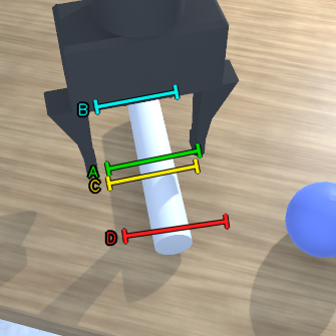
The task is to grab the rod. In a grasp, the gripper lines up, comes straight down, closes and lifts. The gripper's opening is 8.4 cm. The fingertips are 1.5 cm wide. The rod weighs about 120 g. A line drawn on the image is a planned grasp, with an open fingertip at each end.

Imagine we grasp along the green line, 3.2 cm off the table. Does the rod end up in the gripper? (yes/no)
no
